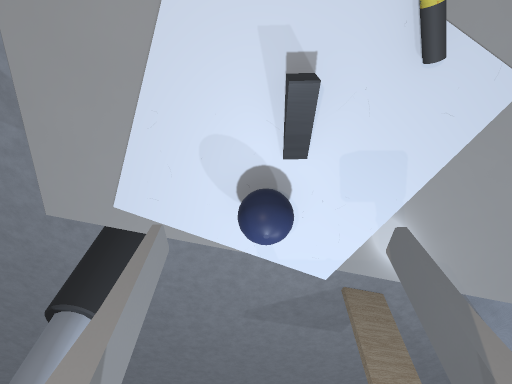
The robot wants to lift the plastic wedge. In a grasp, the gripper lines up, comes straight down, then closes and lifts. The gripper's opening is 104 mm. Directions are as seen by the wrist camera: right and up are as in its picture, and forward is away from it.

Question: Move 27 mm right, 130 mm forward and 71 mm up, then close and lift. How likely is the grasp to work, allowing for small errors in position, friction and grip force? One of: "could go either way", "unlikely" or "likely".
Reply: likely

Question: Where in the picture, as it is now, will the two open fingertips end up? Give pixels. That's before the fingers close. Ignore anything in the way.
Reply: [241, 138] and [349, 139]

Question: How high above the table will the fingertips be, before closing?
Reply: 10 mm
